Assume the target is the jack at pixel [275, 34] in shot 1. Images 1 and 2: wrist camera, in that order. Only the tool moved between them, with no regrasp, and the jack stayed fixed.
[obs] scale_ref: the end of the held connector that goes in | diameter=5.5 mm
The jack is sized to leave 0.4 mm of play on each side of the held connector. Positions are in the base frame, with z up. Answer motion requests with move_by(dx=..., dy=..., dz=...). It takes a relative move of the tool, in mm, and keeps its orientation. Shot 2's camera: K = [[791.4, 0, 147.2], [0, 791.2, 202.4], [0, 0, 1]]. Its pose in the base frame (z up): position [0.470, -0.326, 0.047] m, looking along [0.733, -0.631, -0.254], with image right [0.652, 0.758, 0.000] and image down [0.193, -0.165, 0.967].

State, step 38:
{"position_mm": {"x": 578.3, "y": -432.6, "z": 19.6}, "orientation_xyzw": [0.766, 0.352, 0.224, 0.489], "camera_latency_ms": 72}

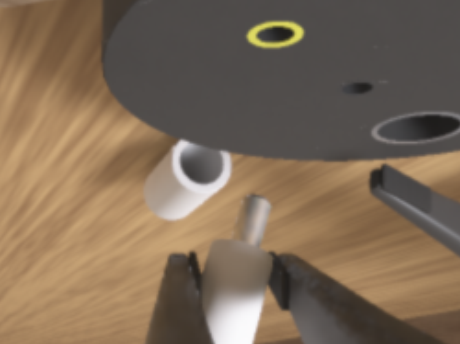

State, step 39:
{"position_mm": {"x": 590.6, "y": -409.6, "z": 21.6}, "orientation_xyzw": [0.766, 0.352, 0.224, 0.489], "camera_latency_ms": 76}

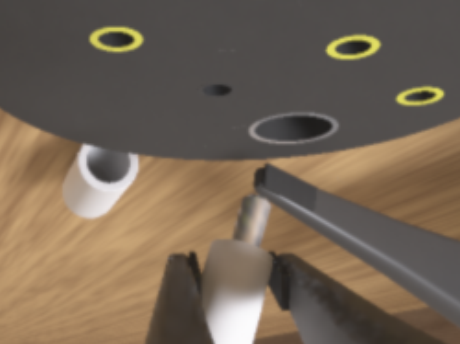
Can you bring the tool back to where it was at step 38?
move_by(dx=-12.3, dy=-23.0, dz=-2.0)
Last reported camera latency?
76 ms
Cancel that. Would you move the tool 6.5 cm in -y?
move_by(dx=0.0, dy=-65.0, dz=0.0)
